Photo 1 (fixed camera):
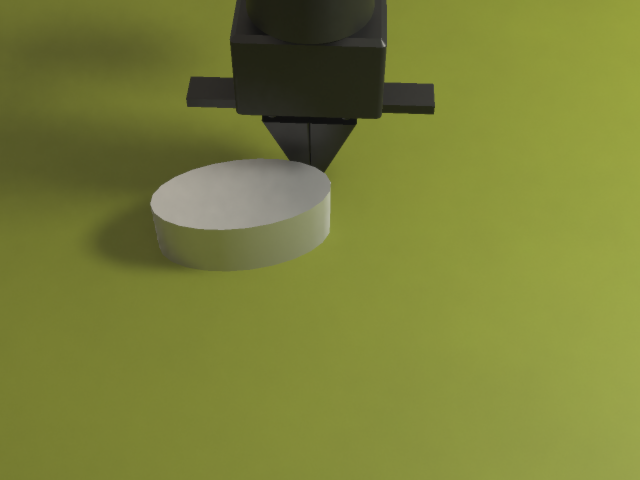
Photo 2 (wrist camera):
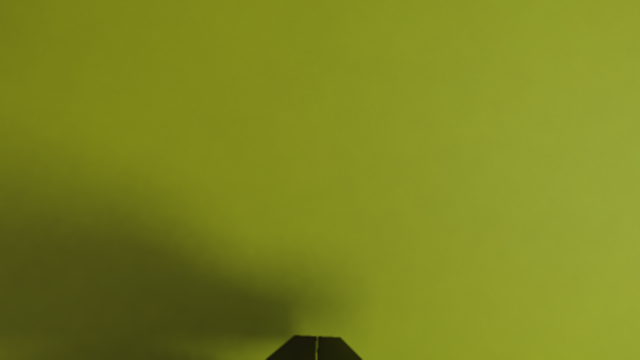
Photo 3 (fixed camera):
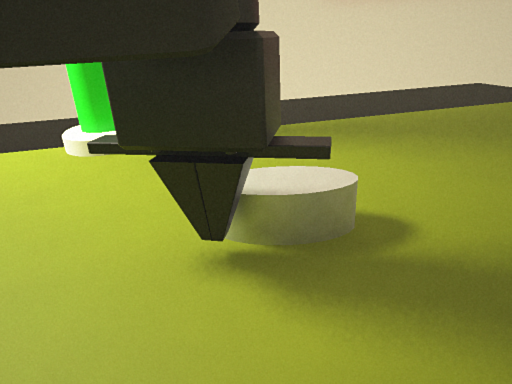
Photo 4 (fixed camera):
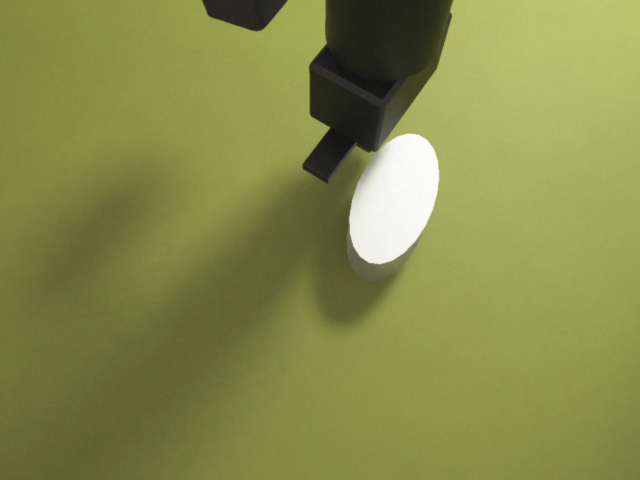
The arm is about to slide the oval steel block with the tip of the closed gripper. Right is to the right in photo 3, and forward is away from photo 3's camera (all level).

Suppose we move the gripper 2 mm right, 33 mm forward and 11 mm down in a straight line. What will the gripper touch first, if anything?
The oval steel block
